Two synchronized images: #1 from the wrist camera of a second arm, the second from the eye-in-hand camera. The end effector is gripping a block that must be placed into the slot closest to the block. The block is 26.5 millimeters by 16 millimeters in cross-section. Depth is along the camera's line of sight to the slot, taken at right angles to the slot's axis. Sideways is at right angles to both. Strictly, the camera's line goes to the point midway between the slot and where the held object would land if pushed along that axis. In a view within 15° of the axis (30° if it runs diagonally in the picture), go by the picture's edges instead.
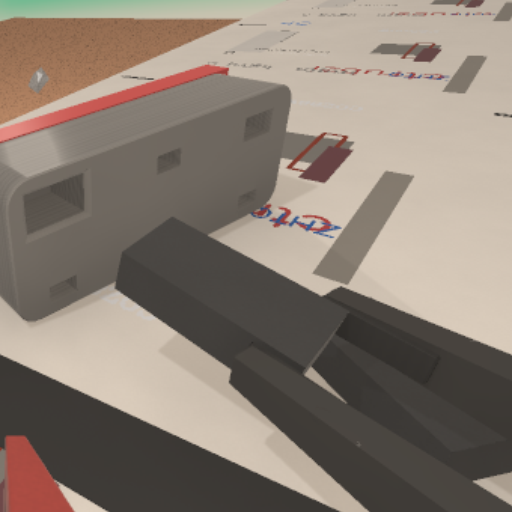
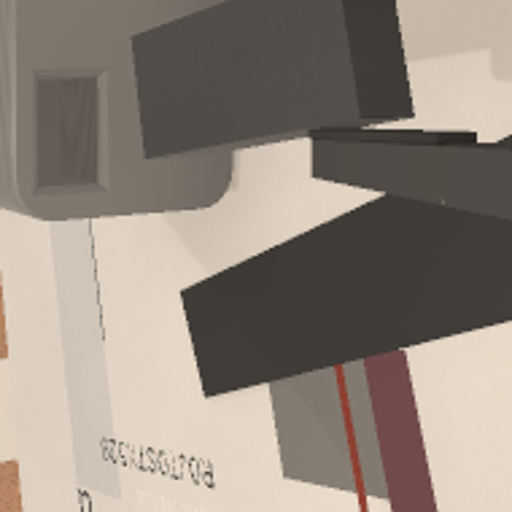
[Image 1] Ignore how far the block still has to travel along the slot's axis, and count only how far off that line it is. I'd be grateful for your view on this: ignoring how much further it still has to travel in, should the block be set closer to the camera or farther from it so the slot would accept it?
closer
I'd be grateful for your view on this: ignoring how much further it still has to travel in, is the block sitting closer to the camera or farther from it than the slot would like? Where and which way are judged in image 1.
farther
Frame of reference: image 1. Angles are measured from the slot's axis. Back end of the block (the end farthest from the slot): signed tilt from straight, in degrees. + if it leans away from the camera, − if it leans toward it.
14°
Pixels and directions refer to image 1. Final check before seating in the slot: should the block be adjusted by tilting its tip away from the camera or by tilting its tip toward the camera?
It should be adjusted by tilting its tip 14° away from the camera.
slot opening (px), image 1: (58, 205)
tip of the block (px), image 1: (143, 251)
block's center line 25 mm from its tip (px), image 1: (213, 294)
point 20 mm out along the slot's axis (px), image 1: (93, 226)
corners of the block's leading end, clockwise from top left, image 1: (121, 251), (171, 216), (162, 251), (114, 288)
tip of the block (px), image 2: (165, 97)
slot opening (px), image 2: (71, 131)
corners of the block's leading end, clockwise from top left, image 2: (130, 36), (184, 40), (199, 156), (144, 159)
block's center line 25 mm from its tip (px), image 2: (250, 74)
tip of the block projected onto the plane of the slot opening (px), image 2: (92, 99)
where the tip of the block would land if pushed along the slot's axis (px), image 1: (76, 212)
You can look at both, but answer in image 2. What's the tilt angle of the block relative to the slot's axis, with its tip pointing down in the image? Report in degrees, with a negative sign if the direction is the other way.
10
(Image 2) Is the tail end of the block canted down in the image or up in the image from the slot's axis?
up
